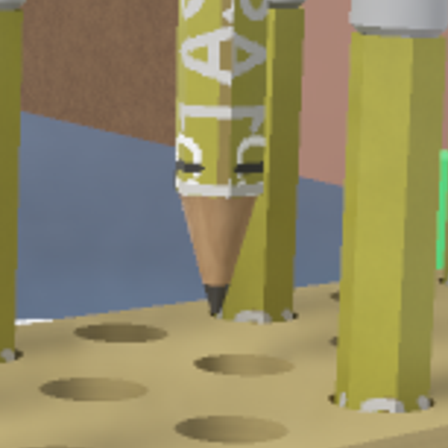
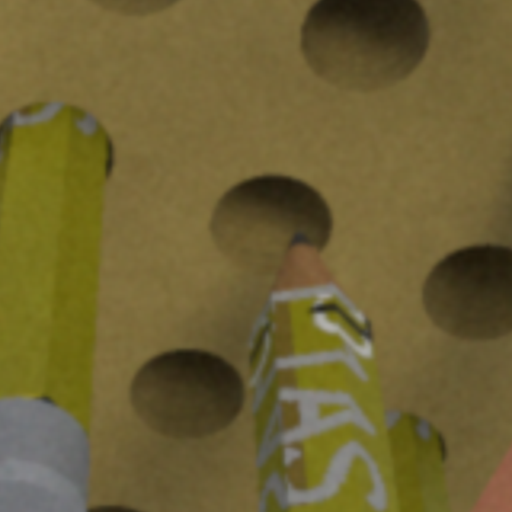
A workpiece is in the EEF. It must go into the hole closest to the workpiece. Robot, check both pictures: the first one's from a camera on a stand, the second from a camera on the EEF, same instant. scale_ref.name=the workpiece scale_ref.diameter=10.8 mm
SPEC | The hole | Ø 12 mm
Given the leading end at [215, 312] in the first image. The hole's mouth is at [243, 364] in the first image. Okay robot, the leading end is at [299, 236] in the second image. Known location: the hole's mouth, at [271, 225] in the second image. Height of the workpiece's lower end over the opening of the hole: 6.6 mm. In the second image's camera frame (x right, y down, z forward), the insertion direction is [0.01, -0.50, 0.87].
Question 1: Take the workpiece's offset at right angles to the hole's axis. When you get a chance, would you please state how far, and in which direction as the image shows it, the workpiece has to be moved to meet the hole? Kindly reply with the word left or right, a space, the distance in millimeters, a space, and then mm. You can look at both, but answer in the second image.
left 2.6 mm
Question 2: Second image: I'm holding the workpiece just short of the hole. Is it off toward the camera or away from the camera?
It's off toward the camera.
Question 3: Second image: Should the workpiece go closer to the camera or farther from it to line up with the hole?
Farther
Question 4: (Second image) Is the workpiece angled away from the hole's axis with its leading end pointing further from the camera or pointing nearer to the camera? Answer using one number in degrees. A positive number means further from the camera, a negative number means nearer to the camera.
0.3
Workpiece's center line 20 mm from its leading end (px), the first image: [219, 143]
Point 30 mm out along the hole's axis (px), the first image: [253, 114]
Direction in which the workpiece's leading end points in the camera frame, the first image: [-0.03, 0.99, 0.14]
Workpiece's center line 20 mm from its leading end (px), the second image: [313, 371]
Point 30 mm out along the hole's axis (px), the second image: [285, 429]
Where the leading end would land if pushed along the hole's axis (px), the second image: [295, 196]
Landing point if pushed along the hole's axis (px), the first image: [213, 367]
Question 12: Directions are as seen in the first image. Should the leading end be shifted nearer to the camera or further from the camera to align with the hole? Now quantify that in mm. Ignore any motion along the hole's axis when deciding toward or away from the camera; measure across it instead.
2.0 mm further
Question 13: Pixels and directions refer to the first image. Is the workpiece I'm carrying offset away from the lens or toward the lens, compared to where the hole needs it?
It's offset toward the lens.
